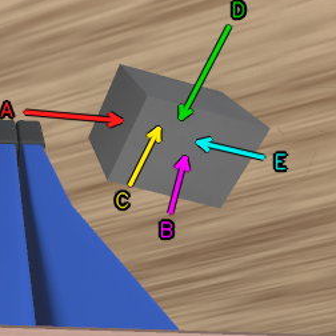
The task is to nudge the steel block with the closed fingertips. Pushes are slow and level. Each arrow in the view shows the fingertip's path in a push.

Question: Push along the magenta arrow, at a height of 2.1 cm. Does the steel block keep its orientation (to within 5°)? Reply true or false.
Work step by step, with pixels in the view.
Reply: The push goes from (170, 212) to (184, 157).
In the view, it goes mostly up.
The center of mass is at (168, 133).
The push's line passes right of the center of mass.
Pushing up, right of the center of mass, turns it counterclockwise.
Answer: false
